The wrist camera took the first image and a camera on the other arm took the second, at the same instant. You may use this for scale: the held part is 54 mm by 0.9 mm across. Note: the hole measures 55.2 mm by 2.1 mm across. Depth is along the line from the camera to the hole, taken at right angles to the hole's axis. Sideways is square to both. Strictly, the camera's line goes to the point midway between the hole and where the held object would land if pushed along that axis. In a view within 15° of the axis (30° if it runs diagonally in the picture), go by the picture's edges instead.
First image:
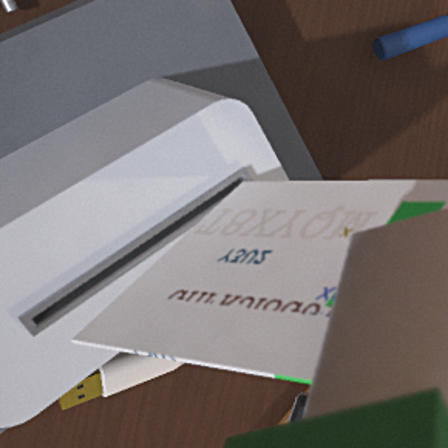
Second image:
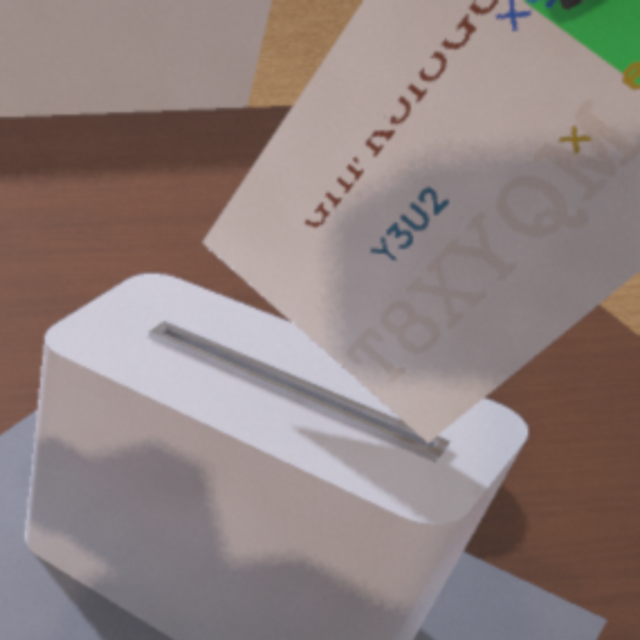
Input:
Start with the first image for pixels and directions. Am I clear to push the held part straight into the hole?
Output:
No. Swing the held part's rear end 19.8° left and 8.0° down in the image, pivoting on its tip. Shift the held part 1.5 mm left and 0.8 mm down in the image. Then push it straight in.
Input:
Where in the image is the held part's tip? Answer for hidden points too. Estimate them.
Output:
(168, 251)
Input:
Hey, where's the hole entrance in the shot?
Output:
(149, 244)
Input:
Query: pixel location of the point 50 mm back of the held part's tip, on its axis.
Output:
(329, 261)
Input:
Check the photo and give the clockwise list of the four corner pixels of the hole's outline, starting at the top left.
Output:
(33, 318), (242, 177), (245, 183), (38, 325)
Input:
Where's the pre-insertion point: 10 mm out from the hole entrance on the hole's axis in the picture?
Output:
(162, 256)
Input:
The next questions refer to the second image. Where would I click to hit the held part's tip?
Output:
(311, 339)
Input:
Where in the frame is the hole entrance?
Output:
(288, 381)
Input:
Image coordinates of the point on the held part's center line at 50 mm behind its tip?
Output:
(533, 92)
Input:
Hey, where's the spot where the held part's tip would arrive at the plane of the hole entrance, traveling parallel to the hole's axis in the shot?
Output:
(296, 385)
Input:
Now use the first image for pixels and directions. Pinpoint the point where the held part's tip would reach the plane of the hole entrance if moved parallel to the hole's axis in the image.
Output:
(155, 240)
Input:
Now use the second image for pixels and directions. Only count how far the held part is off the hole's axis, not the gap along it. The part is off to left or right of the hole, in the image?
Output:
Right
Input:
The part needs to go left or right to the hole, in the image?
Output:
Left
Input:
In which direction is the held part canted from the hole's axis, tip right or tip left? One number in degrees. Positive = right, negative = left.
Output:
-20.0
